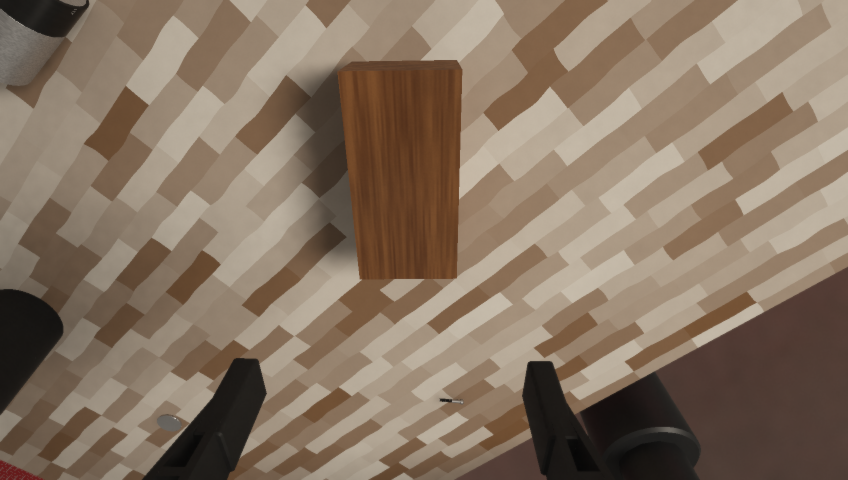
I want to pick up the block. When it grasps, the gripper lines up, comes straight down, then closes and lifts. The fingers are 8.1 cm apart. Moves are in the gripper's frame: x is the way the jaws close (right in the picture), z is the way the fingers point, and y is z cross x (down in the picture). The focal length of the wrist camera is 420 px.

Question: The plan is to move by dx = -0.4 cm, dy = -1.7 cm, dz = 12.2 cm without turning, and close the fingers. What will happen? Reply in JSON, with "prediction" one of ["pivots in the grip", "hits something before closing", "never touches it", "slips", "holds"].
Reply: {"prediction": "never touches it"}

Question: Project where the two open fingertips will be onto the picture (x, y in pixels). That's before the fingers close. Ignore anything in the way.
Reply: (327, 183) and (475, 184)

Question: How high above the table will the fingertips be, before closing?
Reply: 4.7 cm
